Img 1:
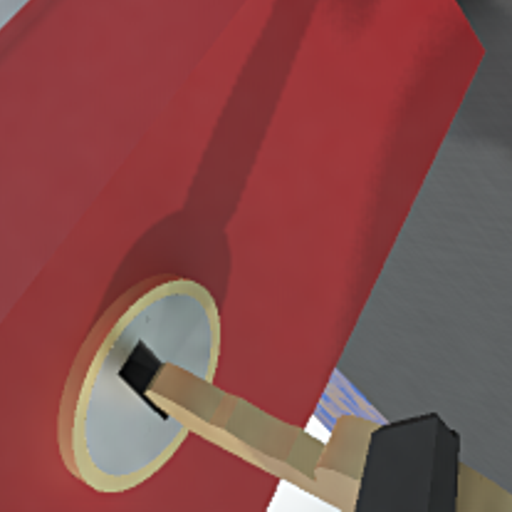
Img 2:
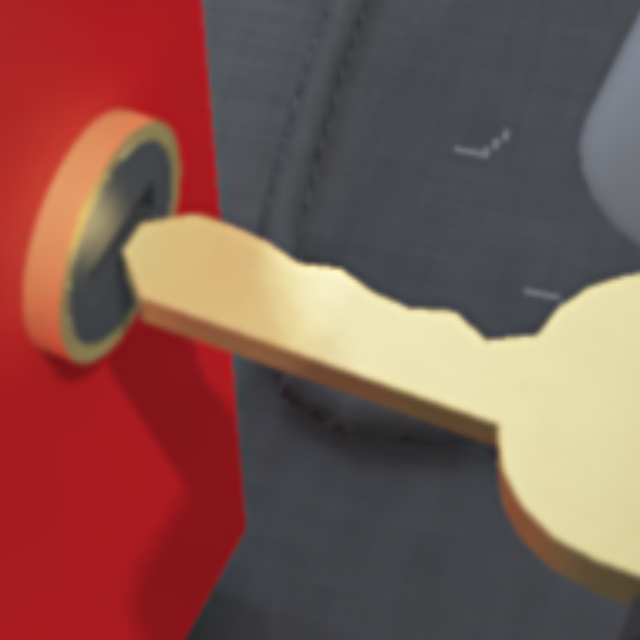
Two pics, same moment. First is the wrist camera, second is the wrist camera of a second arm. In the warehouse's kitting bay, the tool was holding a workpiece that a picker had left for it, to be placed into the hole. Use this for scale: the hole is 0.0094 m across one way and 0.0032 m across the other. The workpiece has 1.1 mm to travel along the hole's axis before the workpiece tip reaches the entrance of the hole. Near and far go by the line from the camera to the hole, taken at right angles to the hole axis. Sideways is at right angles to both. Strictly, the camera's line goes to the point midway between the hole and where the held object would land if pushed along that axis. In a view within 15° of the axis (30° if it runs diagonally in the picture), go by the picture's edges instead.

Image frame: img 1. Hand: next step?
It's lined up and straight, so slide it straight in.
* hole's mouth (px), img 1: (152, 380)
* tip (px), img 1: (159, 385)
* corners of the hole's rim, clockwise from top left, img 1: (139, 338), (185, 386), (165, 421), (116, 374)
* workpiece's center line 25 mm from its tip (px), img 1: (327, 470)
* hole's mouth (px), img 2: (121, 242)
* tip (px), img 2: (133, 249)
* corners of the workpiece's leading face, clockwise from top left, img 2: (141, 223), (144, 247), (126, 274), (123, 250)
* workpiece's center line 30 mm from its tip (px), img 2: (549, 392)
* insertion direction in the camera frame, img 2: [-0.90, -0.27, 0.33]
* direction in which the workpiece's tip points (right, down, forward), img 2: [-0.90, -0.27, 0.33]
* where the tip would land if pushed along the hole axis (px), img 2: (120, 244)
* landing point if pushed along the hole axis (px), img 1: (153, 382)
